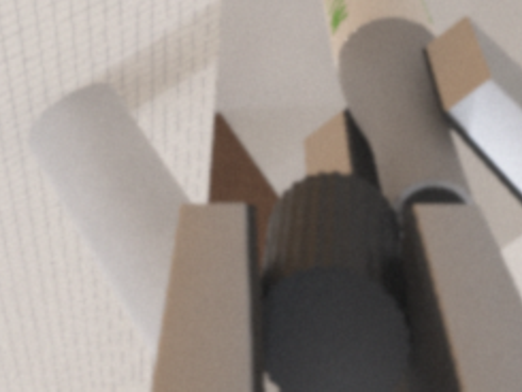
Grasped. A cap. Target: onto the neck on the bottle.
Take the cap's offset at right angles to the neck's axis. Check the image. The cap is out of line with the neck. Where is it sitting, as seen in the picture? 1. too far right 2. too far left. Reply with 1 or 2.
2

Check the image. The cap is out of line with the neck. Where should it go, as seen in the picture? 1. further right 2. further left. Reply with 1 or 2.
1

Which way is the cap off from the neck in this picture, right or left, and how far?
Left, 11.6 mm

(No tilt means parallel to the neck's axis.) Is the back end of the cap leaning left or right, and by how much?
Left, 5°

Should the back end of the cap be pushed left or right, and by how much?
Right, 5°

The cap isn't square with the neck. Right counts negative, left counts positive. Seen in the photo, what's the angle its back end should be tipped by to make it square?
-5°

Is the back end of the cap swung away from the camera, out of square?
No
